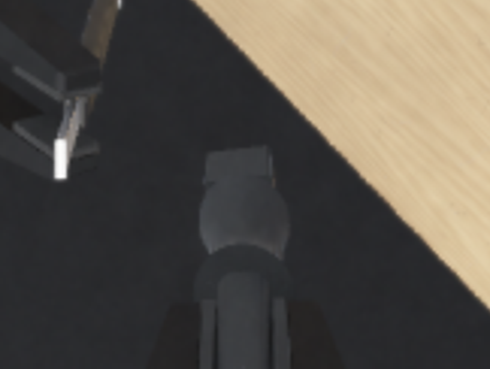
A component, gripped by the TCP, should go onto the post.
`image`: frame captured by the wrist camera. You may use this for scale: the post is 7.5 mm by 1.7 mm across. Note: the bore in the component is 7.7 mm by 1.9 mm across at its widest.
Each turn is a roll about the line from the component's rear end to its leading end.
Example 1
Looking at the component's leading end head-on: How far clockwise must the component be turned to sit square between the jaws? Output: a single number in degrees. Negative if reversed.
-6
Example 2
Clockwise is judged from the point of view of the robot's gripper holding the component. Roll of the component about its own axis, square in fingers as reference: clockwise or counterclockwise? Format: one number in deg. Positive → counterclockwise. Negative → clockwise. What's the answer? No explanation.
6
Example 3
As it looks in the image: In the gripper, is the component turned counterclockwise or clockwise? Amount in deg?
6° counterclockwise
